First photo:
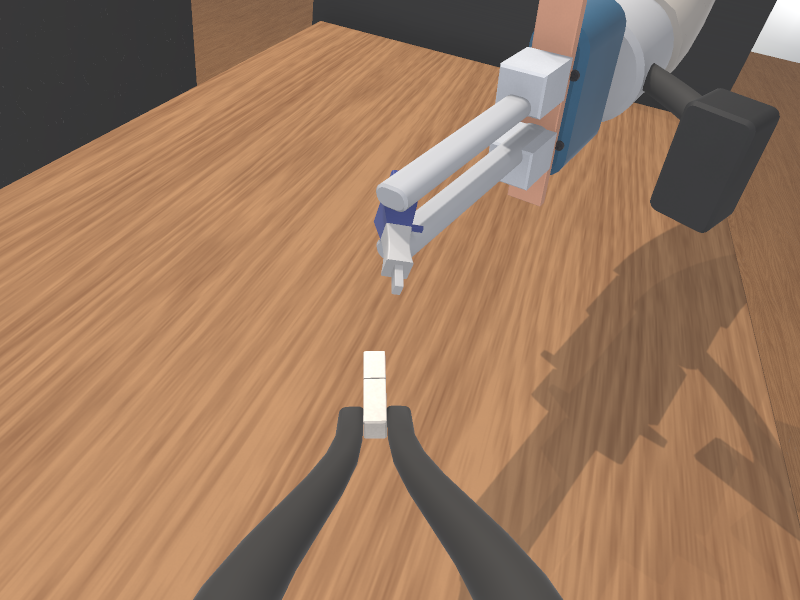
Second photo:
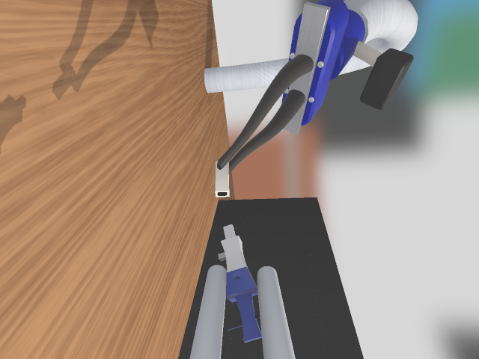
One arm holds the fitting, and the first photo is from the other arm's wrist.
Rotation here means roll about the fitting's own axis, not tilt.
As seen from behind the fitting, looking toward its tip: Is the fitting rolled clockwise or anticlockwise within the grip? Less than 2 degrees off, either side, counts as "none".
anticlockwise
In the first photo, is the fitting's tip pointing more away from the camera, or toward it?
toward
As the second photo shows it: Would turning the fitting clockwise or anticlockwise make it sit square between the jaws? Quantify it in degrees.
13.2 degrees clockwise
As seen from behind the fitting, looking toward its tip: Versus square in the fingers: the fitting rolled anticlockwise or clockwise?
anticlockwise
